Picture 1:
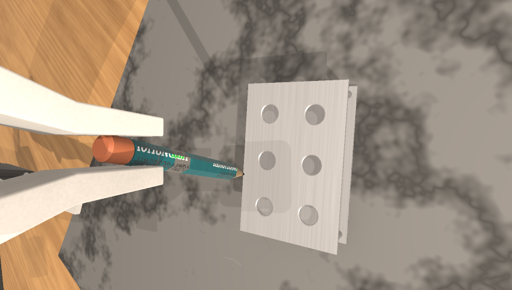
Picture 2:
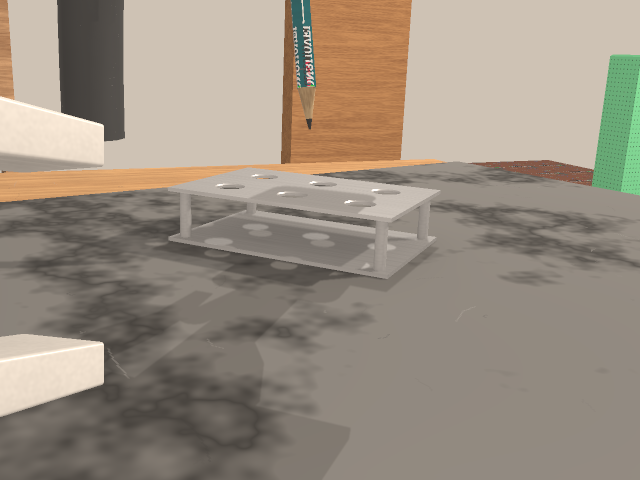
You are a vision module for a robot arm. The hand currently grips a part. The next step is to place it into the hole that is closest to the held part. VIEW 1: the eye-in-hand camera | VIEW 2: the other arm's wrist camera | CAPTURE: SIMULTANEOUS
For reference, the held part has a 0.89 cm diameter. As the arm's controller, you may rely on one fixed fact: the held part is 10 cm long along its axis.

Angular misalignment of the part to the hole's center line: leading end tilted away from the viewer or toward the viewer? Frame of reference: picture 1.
away

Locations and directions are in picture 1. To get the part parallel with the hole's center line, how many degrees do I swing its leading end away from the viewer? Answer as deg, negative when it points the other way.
-8.4

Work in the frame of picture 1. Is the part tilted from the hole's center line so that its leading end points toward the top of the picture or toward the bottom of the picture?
down
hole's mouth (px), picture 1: (266, 160)
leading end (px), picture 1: (243, 174)
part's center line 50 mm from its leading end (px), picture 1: (196, 165)
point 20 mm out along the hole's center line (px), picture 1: (251, 161)
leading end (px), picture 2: (309, 129)
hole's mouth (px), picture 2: (292, 194)
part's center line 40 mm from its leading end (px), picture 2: (302, 32)
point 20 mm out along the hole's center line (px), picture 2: (293, 148)
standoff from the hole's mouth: 29 mm
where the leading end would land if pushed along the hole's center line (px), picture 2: (307, 196)
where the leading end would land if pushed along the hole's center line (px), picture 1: (266, 170)

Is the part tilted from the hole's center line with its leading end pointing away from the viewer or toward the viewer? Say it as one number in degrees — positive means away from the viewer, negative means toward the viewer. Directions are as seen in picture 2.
-10.2

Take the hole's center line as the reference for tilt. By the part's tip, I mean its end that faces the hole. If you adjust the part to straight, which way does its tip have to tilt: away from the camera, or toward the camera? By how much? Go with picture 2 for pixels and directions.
Away from the camera, 10.2 degrees
